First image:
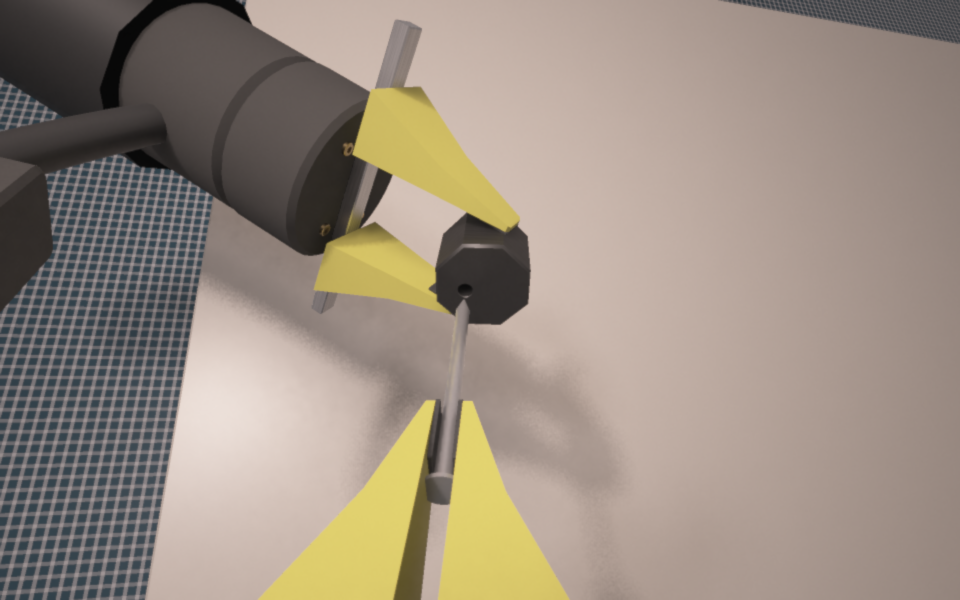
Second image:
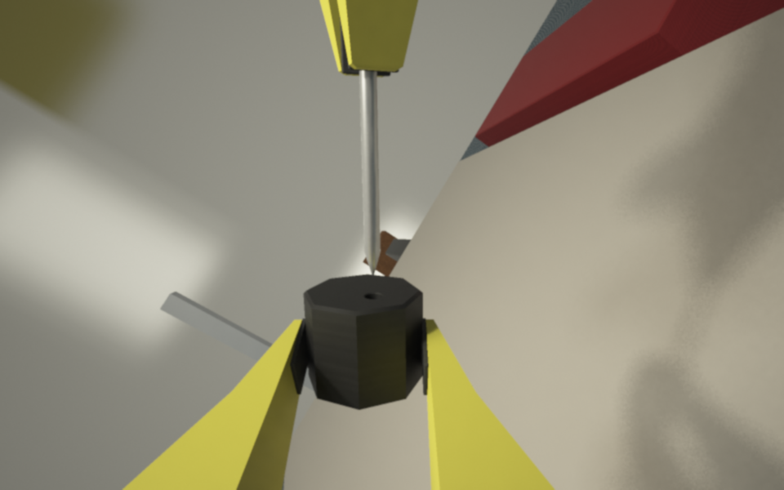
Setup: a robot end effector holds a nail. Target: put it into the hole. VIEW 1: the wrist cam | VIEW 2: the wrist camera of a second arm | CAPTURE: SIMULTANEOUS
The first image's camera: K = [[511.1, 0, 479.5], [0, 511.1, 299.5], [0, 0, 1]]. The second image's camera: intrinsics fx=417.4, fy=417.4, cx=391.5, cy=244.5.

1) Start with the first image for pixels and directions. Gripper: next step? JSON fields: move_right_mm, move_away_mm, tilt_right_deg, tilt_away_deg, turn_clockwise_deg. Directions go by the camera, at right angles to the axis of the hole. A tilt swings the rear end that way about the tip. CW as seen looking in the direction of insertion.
{"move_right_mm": 0.0, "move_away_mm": 0.0, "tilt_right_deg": 0, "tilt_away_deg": 0, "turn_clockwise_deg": 0}
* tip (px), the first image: (464,300)
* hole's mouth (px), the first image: (465,290)
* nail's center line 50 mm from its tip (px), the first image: (451,407)
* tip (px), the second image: (372,274)
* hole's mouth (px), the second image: (373,295)
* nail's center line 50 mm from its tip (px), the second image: (368,83)
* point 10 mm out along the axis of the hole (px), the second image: (372,261)
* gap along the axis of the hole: 6 mm
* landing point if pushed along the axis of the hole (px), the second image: (373,295)
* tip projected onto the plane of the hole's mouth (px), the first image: (465,290)

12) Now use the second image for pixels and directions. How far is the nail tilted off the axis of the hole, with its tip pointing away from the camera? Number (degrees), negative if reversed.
0
